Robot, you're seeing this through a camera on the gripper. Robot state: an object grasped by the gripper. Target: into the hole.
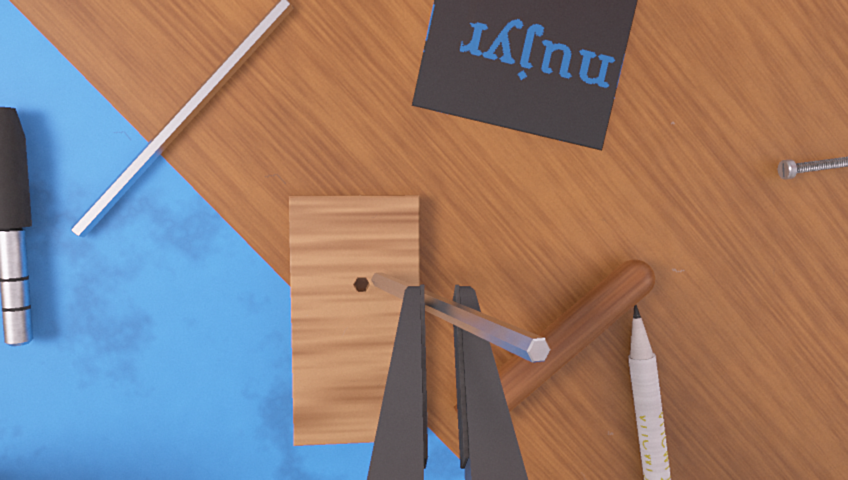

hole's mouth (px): [361, 284]
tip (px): [377, 279]
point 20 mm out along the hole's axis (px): [363, 298]
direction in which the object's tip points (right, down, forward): [-0.37, -0.08, 0.93]
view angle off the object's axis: 19°
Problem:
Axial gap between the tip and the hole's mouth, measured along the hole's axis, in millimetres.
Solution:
Hard to tell from nearly end-on: probably 0 to 15 mm. A look from the side would settle it.
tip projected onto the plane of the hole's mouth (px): [377, 278]
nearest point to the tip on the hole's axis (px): [361, 285]
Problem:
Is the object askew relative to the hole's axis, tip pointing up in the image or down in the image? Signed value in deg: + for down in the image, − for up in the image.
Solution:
+1
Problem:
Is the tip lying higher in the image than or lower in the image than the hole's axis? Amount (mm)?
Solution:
higher, 1.5 mm
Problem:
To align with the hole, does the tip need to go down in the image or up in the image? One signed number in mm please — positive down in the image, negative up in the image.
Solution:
+1.5
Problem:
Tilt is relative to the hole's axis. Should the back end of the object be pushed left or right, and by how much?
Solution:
Left, 15°
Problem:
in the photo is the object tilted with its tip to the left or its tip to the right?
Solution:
left
